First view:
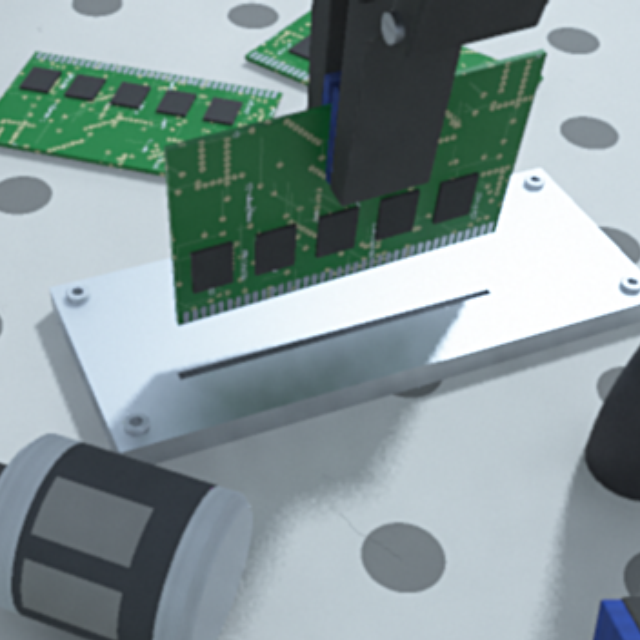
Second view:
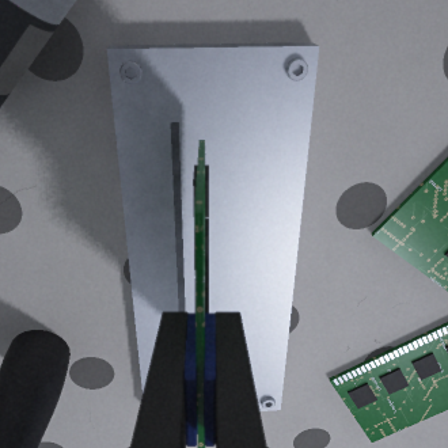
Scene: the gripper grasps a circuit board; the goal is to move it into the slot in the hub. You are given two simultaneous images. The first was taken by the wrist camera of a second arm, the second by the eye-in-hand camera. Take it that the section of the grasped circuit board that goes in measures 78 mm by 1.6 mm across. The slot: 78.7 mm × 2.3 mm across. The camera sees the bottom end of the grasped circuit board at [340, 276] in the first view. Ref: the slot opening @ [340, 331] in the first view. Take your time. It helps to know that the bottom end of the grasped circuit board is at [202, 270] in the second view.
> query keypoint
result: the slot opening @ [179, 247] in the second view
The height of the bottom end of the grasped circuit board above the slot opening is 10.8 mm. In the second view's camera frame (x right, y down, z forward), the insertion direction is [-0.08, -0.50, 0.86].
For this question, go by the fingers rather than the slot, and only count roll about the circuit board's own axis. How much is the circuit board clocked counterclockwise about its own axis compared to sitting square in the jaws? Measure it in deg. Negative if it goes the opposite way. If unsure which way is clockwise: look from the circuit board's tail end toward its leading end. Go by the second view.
0.0
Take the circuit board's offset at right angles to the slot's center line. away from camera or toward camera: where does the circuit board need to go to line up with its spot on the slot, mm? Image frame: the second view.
toward camera, 2.3 mm
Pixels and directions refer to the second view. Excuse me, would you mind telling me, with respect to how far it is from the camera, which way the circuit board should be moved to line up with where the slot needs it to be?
Nearer the camera
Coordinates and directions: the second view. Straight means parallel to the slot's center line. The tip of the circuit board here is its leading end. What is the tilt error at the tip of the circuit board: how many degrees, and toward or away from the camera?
3.3° away from the camera
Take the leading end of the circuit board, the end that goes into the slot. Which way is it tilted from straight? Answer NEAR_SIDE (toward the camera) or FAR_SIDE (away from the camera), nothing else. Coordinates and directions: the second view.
FAR_SIDE
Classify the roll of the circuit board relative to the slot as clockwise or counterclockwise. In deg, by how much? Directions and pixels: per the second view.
Clockwise, 0.3°
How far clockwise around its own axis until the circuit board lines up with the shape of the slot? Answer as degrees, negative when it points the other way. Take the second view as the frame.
-0.3
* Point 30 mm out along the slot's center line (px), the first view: [355, 226]
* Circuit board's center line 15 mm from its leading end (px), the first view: [346, 226]
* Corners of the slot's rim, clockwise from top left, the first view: [181, 371], [484, 289], [488, 295], [185, 378]
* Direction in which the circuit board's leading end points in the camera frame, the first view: [0.00, 0.55, 0.83]
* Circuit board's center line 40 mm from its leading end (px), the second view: [201, 361]
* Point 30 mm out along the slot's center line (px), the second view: [183, 306]
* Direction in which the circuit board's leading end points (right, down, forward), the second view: [0.00, -0.46, 0.89]
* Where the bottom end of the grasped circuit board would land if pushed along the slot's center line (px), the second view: [200, 252]
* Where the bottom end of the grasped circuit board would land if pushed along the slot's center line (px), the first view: [336, 311]
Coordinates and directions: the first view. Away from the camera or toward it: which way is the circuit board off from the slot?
away
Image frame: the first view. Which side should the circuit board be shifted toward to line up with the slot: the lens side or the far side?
the lens side
